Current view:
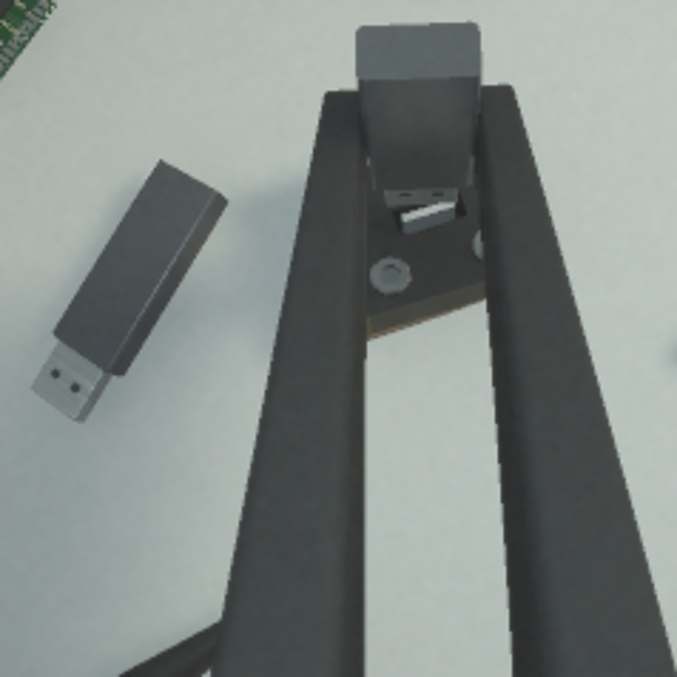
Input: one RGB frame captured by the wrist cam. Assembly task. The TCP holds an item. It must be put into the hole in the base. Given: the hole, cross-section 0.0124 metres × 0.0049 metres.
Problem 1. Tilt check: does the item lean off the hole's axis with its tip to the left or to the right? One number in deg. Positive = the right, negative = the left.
-1
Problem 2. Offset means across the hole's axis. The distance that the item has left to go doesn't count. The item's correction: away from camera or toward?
Toward the camera.
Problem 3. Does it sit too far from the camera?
Yes.
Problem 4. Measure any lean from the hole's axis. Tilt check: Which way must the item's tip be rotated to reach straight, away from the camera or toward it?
The tip must be rotated 2° toward the camera.
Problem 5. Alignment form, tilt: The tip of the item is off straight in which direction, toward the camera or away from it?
The tip is off straight by 2° away from the camera.
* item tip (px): (421, 192)
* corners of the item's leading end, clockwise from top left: (385, 181), (456, 178), (457, 203), (385, 206)
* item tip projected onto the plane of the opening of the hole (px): (421, 208)
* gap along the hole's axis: 8.1 mm
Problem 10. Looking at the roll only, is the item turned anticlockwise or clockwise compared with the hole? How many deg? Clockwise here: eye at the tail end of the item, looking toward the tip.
clockwise, 16 degrees
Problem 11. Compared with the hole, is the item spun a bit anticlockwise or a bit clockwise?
clockwise
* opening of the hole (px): (430, 213)
